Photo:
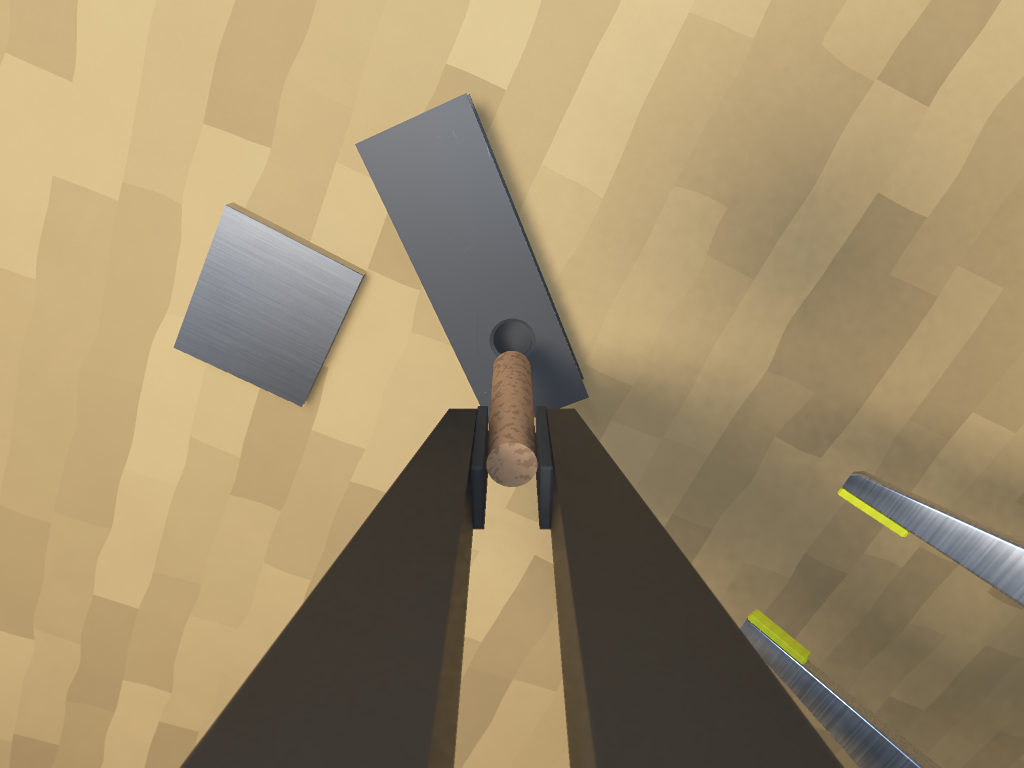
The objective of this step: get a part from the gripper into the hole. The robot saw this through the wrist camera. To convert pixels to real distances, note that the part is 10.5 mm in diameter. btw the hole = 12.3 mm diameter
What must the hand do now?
It's lined up and straight, so slide it straight in.
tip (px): (511, 368)
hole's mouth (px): (512, 340)
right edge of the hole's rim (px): (532, 340)
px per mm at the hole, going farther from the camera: 3.0
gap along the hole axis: 24 mm
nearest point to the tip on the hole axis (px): (512, 369)
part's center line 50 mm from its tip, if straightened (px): (512, 456)
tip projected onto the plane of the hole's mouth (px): (511, 340)
